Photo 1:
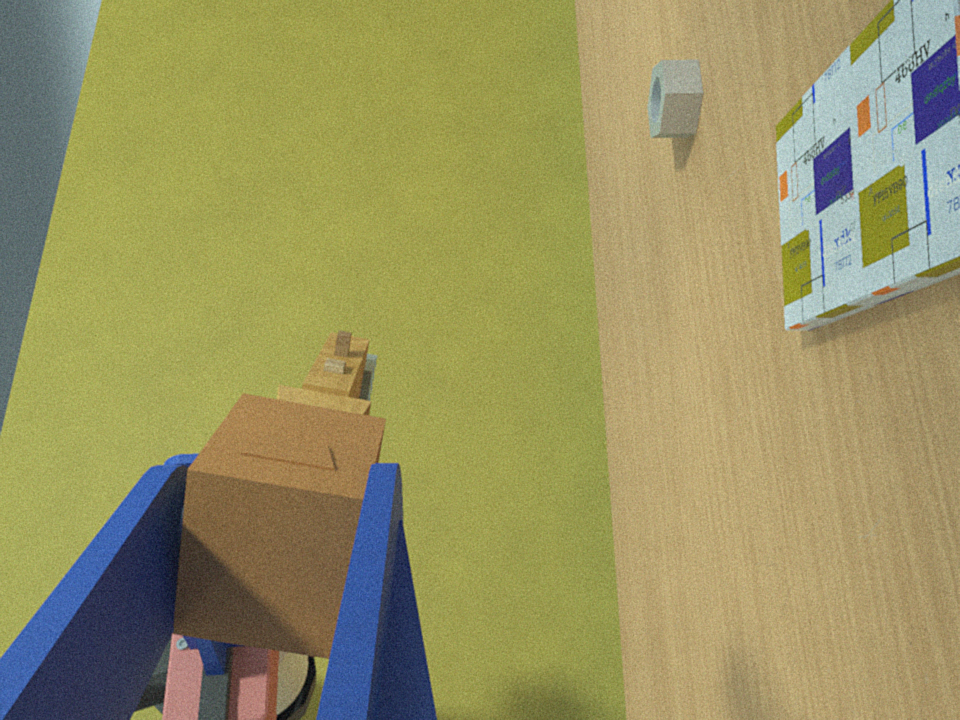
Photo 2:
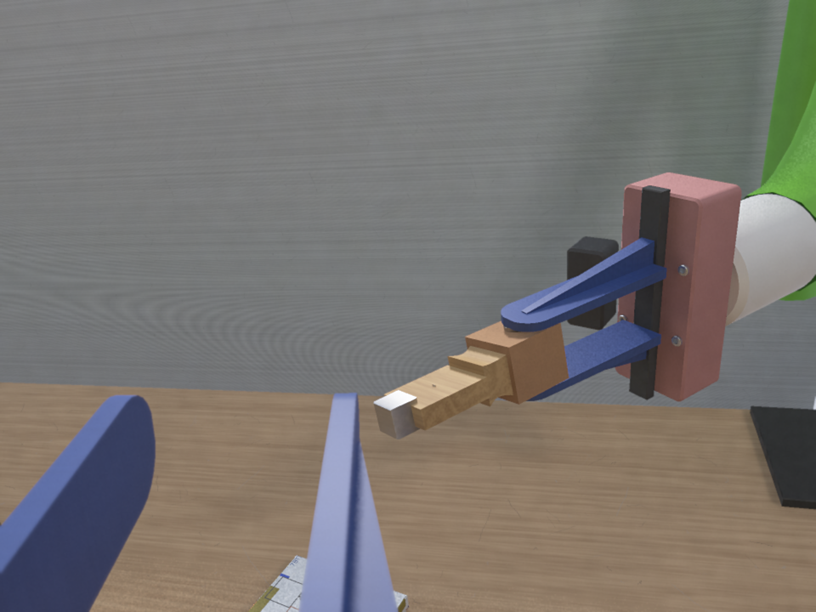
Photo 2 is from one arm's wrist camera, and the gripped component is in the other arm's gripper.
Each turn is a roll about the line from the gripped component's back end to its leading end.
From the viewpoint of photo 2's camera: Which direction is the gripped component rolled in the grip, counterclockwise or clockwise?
Counterclockwise
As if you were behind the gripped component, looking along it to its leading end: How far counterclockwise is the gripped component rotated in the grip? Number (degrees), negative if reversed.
-11.1
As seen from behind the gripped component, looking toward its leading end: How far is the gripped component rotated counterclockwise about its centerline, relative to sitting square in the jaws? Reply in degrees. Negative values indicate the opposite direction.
-11.1
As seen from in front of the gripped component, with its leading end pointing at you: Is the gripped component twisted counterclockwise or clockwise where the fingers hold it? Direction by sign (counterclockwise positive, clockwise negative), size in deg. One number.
11.1
